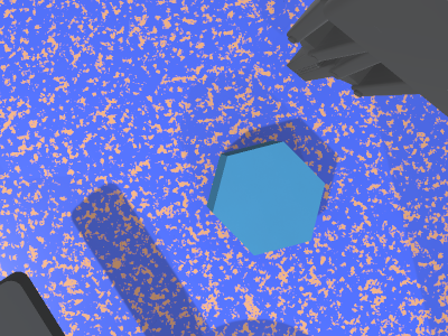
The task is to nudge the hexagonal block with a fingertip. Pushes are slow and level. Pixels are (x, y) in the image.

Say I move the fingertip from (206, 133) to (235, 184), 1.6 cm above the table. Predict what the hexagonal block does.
It slides, and turns counterclockwise by about 10° (seen from above).
